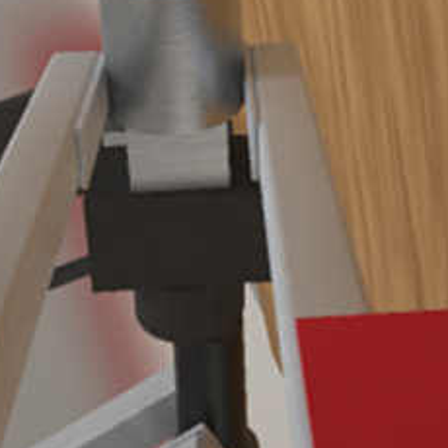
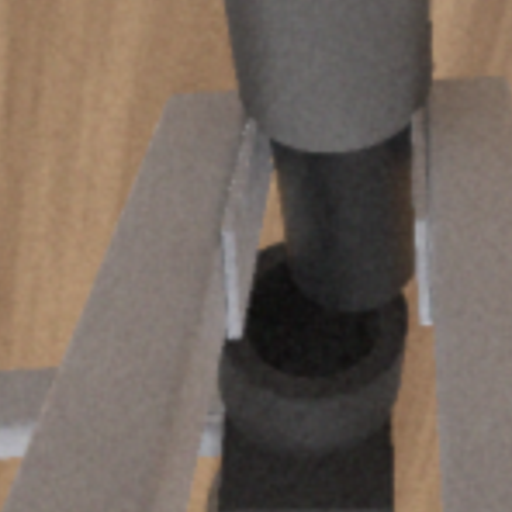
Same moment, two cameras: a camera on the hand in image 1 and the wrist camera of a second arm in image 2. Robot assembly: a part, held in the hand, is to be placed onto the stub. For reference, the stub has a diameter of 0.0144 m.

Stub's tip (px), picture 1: (207, 319)
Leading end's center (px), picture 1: (190, 304)
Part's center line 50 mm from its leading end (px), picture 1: (175, 69)
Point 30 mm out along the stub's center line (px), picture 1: (201, 180)
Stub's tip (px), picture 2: (354, 253)
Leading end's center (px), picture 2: (313, 314)
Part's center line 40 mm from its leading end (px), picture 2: (302, 490)
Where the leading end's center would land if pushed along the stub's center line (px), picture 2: (309, 279)
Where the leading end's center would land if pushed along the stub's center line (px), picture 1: (192, 336)
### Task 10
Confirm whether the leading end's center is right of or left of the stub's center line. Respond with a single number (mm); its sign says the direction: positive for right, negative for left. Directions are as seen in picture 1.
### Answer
-3
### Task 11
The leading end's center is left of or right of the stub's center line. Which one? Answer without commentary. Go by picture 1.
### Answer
Left
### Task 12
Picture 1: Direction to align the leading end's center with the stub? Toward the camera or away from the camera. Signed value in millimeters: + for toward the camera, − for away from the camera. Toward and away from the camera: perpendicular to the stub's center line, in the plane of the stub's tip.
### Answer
-5
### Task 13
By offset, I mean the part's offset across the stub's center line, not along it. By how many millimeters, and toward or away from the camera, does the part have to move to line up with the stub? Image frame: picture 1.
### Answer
5 mm away from the camera.
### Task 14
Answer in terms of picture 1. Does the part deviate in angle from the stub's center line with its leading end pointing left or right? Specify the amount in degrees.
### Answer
Right, 1°
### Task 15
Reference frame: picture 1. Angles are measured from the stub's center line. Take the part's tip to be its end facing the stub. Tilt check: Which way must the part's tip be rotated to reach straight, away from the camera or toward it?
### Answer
The tip must be rotated 6° toward the camera.
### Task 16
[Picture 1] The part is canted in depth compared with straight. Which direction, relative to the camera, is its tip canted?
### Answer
Away from the camera
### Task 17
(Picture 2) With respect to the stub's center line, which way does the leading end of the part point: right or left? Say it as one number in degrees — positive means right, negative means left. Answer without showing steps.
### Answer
6
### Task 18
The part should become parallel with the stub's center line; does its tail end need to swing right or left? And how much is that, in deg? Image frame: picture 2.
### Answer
Right, 6°
